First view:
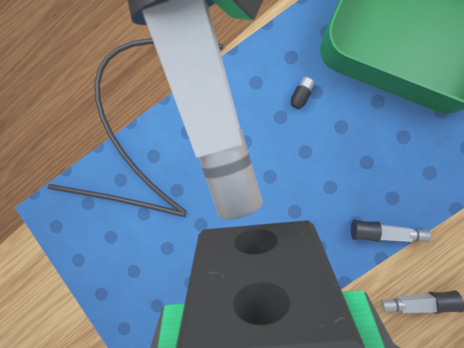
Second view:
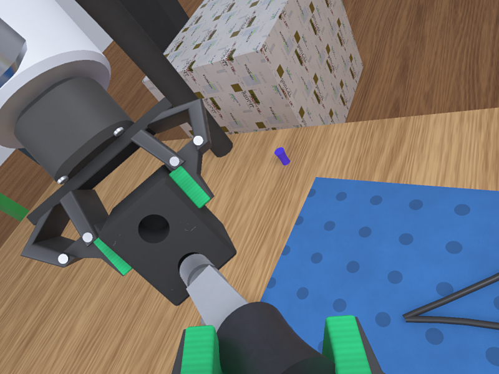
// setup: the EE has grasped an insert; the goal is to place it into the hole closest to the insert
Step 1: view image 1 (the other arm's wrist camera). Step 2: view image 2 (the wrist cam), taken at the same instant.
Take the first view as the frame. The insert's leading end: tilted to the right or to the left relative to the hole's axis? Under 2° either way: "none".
right
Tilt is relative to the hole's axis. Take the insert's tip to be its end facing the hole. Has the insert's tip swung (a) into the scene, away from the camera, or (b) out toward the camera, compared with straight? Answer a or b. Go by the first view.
b
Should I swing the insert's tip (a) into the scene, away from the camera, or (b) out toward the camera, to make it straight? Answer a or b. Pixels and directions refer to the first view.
a
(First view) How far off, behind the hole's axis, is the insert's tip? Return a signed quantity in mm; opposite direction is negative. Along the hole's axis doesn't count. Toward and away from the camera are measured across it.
-4.0
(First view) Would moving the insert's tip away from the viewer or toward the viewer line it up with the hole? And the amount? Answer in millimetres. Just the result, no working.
away, 4.0 mm
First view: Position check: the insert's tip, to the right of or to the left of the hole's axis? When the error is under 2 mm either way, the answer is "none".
left
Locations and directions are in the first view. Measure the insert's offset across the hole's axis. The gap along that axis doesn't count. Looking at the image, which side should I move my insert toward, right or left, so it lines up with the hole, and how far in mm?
Right, 3.5 mm
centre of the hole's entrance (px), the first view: (255, 241)
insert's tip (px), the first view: (240, 209)
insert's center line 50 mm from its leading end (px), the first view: (184, 30)
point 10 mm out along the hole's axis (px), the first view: (253, 213)
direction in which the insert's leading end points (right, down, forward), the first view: [0.29, 0.92, 0.25]
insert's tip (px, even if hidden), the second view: (194, 268)
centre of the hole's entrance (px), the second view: (192, 265)
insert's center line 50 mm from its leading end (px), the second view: (242, 329)
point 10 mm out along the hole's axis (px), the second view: (194, 275)
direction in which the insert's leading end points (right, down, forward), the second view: [-0.44, -0.17, 0.88]
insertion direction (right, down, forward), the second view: [-0.23, -0.21, 0.95]
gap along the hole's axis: 14.1 mm
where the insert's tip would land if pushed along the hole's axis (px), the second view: (192, 255)
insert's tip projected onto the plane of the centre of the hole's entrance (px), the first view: (245, 249)
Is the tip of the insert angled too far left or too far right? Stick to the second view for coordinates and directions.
Too far left
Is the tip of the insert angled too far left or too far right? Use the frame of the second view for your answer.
Too far left
